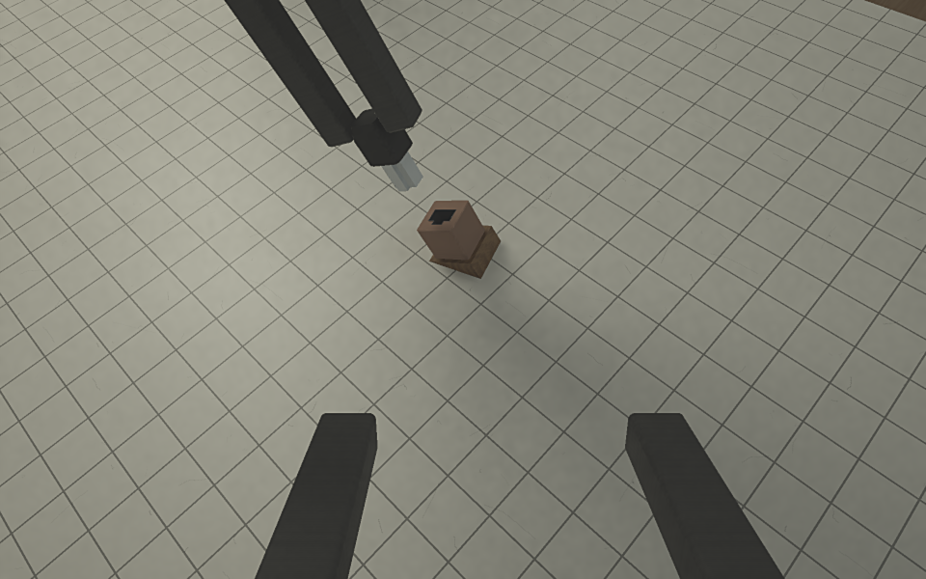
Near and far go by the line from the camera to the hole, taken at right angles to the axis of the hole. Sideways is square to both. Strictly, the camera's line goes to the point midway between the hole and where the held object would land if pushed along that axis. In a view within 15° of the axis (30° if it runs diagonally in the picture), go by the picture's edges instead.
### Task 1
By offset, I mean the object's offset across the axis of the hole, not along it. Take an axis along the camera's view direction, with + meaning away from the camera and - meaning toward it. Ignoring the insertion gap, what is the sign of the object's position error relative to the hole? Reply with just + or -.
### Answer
-
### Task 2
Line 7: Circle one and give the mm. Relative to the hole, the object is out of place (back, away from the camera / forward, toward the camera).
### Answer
Forward, toward the camera, 1.3 mm
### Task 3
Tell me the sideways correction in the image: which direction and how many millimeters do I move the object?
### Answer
Right, 4.4 mm
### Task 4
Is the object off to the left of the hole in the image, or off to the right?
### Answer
It's off to the left.
